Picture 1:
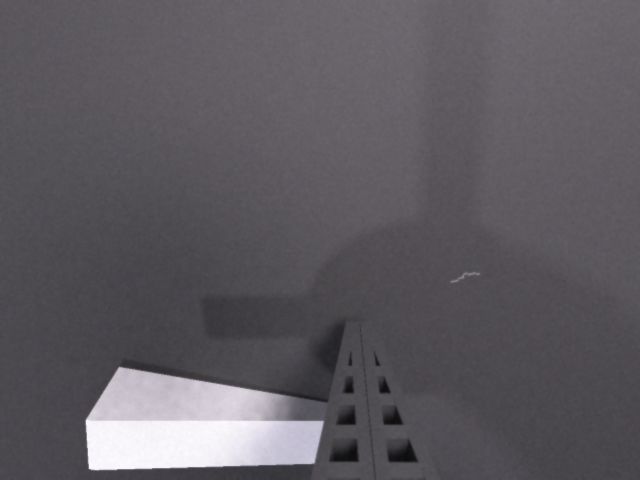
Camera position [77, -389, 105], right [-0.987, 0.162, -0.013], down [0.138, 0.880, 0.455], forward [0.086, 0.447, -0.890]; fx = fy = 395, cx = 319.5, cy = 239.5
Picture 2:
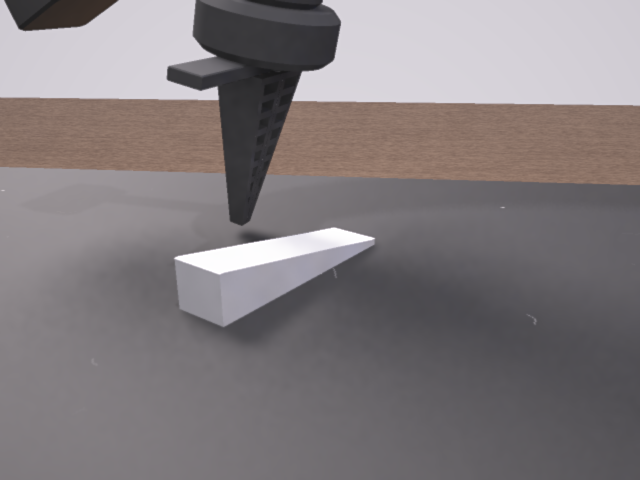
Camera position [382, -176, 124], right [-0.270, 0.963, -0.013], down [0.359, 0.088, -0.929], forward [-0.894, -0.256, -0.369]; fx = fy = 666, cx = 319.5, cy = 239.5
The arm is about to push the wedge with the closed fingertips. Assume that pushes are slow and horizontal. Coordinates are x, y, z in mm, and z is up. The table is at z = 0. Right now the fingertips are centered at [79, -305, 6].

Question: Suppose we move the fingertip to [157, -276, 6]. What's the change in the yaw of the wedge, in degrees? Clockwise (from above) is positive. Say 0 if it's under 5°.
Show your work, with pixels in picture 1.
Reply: The push goes from [359, 328] to [158, 414].
In picture 1, it goes mostly left.
The center of mass is at [217, 425]. Projected to the push's height, it's at [218, 420].
The push's line passes above the center of mass.
Pushing left, above the center of mass, turns it counterclockwise.
Answer: -21

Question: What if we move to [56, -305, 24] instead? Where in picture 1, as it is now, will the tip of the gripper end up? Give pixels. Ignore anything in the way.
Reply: [447, 362]
